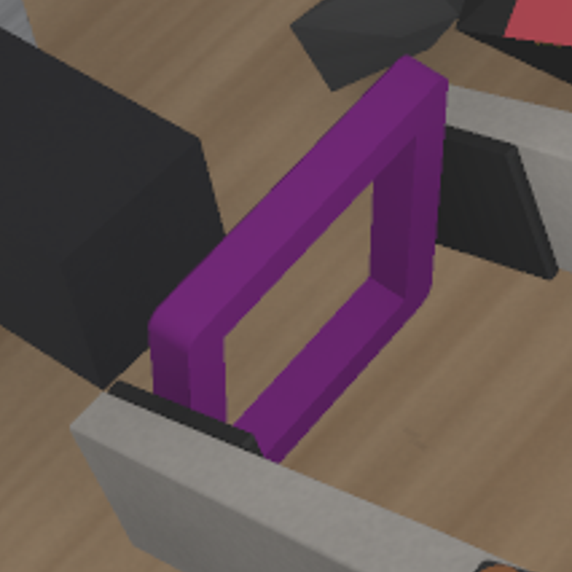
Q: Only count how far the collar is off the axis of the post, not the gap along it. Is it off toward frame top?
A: Yes
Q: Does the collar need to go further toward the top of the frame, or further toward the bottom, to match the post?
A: Further toward the bottom
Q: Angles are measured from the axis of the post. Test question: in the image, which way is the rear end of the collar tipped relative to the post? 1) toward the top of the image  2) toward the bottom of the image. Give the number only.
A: 2
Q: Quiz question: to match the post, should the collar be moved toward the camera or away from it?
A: Toward it
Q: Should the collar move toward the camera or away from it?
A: toward
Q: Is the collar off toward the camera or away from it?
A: away
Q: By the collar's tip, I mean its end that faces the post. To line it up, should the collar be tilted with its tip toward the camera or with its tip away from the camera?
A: Tilt it 11.7° with its tip away from the camera.
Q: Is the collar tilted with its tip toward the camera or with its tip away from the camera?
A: It's tilted 11.7° with its tip toward the camera.
